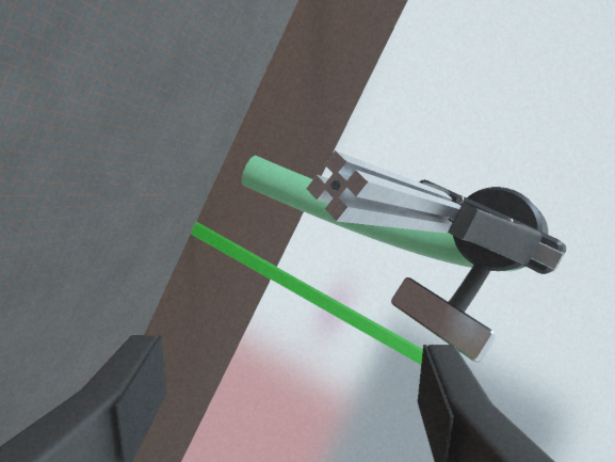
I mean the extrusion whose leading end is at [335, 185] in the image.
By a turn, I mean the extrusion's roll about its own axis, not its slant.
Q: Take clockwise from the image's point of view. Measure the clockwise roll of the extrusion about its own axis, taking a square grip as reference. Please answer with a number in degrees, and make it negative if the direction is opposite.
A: 16
